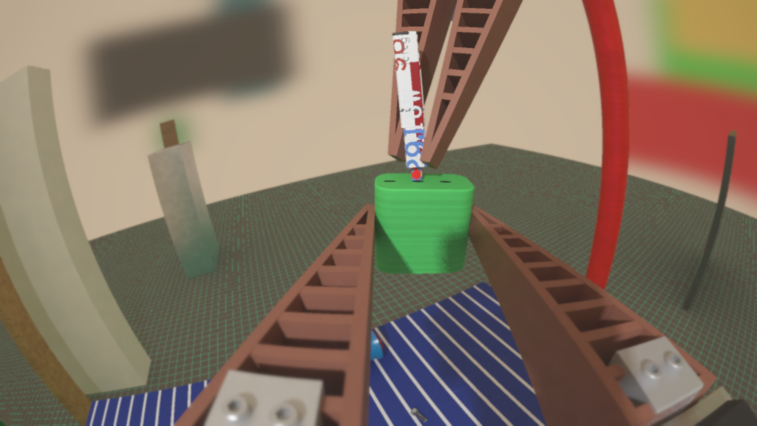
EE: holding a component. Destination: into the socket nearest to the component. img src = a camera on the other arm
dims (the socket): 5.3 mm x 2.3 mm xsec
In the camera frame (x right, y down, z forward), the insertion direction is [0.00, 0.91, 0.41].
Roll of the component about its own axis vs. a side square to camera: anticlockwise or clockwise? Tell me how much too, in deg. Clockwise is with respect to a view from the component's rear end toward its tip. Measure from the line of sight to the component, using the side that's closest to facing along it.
Can't tell exactly from this view: somewhere between 31 degrees clockwise and 14 degrees anticlockwise. A closer look or another angle would help.
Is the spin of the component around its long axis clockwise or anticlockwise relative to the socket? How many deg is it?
Can't tell exactly from this view: somewhere between 8 degrees clockwise and 37 degrees anticlockwise. A closer look or another angle would help.
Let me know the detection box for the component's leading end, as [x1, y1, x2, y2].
[412, 178, 422, 180]
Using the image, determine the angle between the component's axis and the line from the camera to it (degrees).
73 degrees
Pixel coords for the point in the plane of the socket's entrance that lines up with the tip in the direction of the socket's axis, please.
[417, 180]
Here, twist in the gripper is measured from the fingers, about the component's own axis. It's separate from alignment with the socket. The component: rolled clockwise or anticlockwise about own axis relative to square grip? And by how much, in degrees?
Unclear from this view: somewhere between 13 degrees anticlockwise and 57 degrees anticlockwise. A closer look or another angle would help.
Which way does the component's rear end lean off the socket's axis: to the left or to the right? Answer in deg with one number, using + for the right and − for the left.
-6
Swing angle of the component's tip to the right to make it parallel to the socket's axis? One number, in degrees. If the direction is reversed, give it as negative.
-6
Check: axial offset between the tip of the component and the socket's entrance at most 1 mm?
Yes
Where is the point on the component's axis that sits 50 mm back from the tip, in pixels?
[407, 64]
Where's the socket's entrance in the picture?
[417, 181]
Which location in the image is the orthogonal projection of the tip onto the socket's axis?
[417, 180]
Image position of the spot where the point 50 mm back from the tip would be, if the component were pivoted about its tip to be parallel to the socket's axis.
[420, 64]
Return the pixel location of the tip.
[417, 179]
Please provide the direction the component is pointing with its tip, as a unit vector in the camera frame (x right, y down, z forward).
[0.10, 0.91, 0.41]
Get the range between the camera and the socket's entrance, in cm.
13.5 cm
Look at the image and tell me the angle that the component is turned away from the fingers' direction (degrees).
31 degrees
